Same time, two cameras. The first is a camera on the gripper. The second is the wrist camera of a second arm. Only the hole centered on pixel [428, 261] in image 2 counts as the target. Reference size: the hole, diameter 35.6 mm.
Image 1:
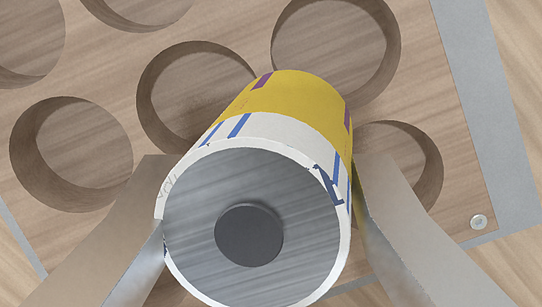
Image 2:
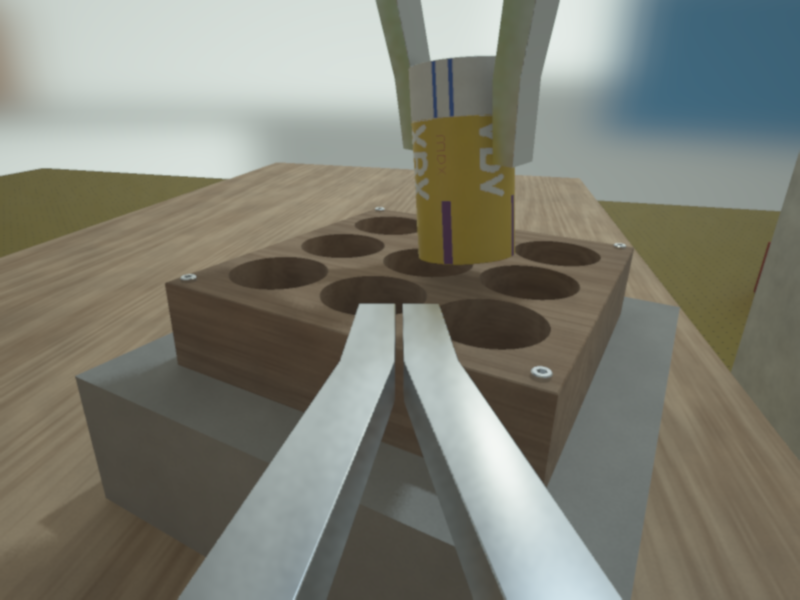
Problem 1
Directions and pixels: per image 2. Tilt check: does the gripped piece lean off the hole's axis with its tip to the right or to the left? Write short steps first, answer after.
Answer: Tip at (466, 255)
50 mm back along its center line: (462, 101)
If it were straight, that would be at (478, 100)
The difference has a component of 15.5 px to the left
At about 3.19 px/mm, that's 15.5 / 3.19 = 4.9 mm
Its tail end leans asin(4.9 / 50) = 6° that way, so its tip points to the right
Answer: right
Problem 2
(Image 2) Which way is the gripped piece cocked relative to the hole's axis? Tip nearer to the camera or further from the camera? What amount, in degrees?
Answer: nearer, 6 degrees
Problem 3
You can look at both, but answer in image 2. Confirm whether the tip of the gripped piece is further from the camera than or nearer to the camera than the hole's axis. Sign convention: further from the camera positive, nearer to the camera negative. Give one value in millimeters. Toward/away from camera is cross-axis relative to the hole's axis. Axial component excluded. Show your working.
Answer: Image 2: tip at (466, 255), hole at (428, 261)
Image 1: tip at (289, 131), hole at (199, 104)
Let g be the gap along the axis, d the offset away from image 2's camera, and s the offset to the right in image 2
s ≈ 13.9 mm
In image 2 it looks 2.8 mm out along the axis: 0.95 g + 0.31 d - 0.01 s = 2.8
In image 1 it looks 24.4 mm across the axis (right is positive): -0.95 d + 0.31 s = 24.4
Solving: g = 10.0 mm, d = -21.1 mm
Answer: -21.1
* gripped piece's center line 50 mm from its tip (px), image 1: (260, 206)
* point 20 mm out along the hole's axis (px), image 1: (190, 124)
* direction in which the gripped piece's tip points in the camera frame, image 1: [0.14, -0.31, 0.94]
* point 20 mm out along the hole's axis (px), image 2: (430, 211)
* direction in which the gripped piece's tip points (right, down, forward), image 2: [0.06, 0.96, 0.28]
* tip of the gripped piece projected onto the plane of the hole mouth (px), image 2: (464, 282)
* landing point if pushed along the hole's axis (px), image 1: (288, 121)
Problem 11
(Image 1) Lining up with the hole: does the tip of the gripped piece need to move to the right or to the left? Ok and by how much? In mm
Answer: left, 24.8 mm
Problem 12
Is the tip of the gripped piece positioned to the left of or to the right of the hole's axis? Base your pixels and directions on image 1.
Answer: right
